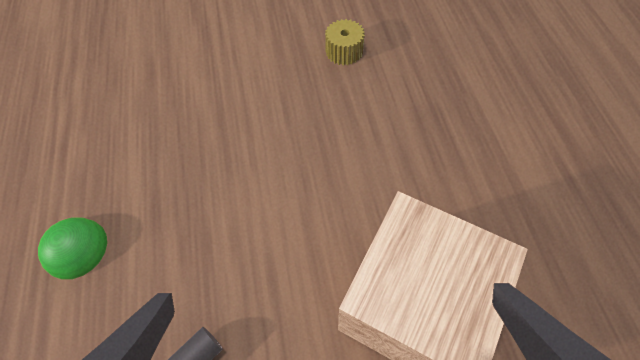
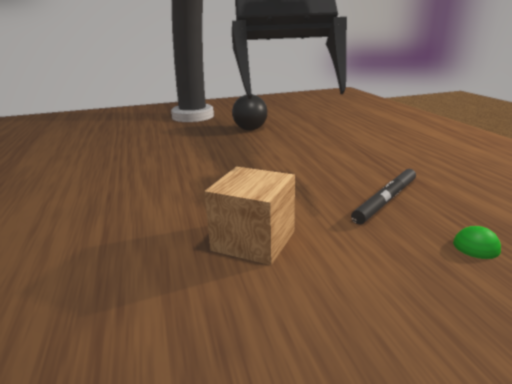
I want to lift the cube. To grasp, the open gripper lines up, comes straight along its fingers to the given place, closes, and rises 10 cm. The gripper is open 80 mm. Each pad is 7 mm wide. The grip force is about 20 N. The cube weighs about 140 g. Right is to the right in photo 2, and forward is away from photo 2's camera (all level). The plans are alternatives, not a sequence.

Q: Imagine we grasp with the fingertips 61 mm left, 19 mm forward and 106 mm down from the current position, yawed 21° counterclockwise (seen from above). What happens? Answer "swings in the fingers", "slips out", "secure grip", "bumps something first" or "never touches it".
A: never touches it

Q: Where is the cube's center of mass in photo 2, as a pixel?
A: [252, 212]

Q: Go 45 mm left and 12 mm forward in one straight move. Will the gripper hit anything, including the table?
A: No.

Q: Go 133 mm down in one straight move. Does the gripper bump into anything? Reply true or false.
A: true

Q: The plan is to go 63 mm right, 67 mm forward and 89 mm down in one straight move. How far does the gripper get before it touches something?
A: All the way
